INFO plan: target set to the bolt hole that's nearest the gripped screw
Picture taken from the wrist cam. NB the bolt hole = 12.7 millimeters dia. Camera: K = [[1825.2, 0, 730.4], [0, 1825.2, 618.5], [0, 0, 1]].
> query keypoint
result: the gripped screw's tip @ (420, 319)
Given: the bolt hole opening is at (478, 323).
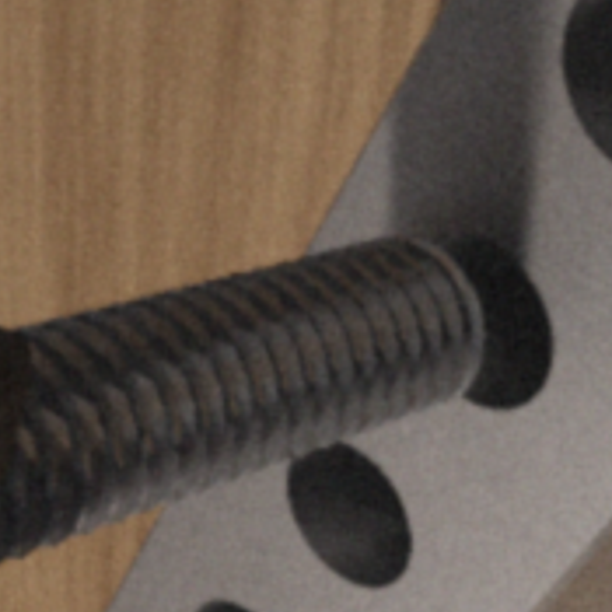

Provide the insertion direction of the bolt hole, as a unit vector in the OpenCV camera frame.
[0.52, -0.44, 0.73]
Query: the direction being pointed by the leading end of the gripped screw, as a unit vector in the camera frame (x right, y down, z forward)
[0.54, -0.33, 0.77]
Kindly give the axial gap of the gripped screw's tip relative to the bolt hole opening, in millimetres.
3 mm
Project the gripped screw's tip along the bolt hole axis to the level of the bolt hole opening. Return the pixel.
(450, 304)
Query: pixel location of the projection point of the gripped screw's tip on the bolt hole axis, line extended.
(448, 339)
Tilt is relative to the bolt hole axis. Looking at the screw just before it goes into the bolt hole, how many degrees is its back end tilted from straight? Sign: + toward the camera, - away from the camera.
+2°
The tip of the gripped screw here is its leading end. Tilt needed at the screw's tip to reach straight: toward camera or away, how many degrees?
Toward, 2°
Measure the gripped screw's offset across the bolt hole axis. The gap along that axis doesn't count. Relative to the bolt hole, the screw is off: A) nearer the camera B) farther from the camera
B
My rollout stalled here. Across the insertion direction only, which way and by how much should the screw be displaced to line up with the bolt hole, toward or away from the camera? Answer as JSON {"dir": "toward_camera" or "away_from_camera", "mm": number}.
{"dir": "toward_camera", "mm": 2}
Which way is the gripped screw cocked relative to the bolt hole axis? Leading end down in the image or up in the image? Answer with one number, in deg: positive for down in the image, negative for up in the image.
7
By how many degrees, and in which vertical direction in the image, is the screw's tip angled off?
7° down
